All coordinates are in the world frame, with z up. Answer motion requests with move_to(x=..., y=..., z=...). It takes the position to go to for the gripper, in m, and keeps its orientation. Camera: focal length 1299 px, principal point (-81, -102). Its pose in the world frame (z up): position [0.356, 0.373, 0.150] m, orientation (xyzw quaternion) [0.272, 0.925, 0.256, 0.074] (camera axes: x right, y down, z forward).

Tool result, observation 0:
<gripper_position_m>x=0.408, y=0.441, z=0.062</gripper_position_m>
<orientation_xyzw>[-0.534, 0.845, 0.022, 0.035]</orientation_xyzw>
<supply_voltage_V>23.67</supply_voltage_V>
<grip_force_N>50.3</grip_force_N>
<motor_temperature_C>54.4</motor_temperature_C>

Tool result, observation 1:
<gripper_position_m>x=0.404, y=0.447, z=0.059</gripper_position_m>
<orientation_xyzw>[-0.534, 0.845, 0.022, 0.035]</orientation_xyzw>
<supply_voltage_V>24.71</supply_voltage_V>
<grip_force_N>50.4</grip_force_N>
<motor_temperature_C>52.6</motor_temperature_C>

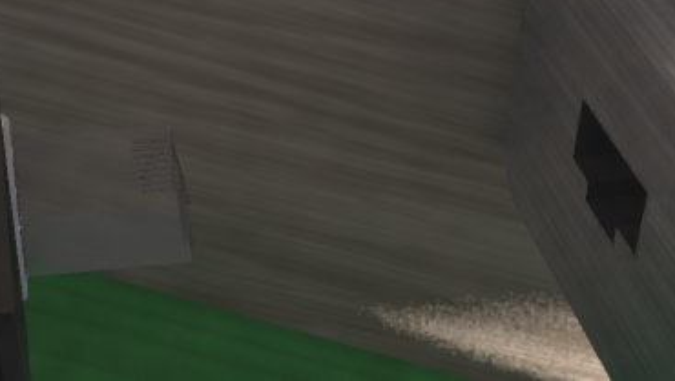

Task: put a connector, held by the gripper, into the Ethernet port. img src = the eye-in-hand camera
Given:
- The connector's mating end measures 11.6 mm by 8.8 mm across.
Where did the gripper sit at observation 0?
x=0.408, y=0.441, z=0.062
